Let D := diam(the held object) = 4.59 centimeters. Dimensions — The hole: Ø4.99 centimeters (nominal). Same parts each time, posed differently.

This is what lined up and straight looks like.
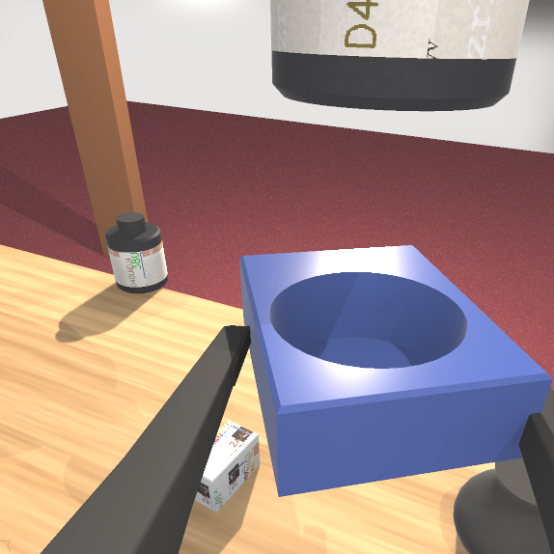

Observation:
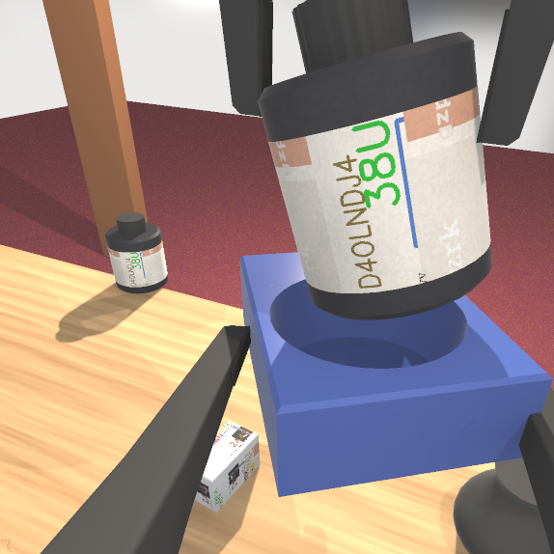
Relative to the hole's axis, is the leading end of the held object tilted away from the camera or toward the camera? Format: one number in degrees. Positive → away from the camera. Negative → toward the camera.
-3
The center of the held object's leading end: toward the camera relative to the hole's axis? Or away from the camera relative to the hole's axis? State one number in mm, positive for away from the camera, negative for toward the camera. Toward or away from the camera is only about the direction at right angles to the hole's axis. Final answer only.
6.3
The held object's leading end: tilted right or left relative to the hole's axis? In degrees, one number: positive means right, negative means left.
16
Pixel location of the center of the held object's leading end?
(398, 282)

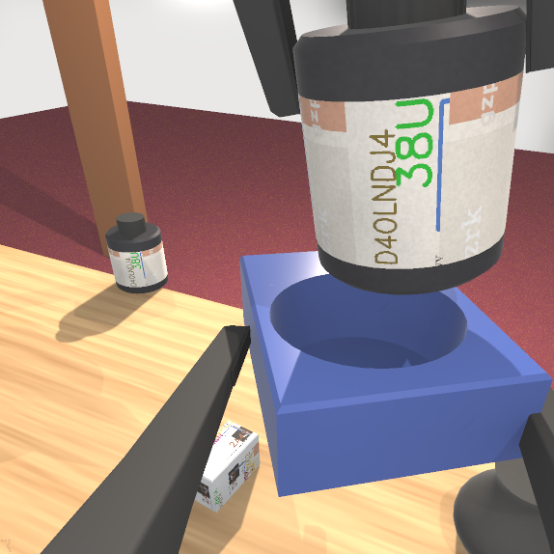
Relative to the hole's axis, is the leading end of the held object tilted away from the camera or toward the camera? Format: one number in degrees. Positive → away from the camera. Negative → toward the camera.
4
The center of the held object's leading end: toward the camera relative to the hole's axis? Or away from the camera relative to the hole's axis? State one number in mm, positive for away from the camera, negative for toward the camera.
11.3
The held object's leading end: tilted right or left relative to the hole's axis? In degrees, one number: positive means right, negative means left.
7
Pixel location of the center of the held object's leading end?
(407, 253)

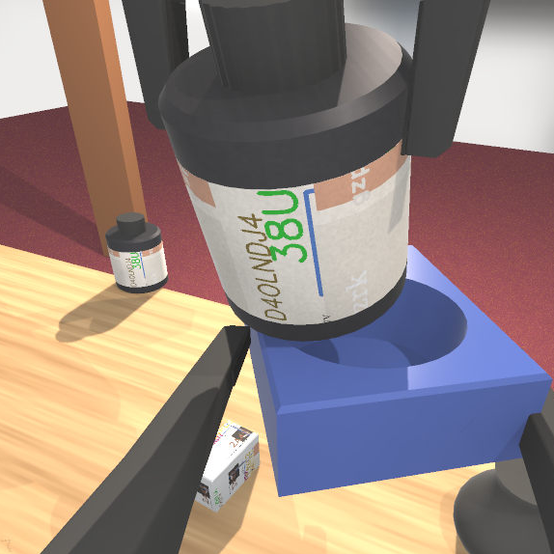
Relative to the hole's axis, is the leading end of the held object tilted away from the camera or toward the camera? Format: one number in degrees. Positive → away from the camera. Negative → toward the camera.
18
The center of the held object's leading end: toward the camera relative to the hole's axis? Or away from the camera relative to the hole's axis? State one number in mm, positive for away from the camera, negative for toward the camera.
3.8
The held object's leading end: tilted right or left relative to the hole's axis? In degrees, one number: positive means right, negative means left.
7
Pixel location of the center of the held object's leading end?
(315, 277)

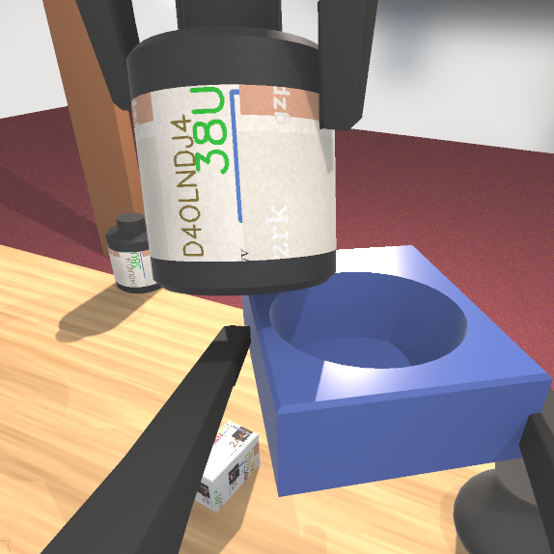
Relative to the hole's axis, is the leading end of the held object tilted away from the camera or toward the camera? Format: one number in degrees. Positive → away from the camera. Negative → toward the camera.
-16
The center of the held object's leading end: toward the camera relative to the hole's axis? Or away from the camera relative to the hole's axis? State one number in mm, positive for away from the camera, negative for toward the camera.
5.1
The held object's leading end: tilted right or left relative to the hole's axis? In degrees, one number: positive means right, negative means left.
3
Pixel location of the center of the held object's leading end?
(247, 280)
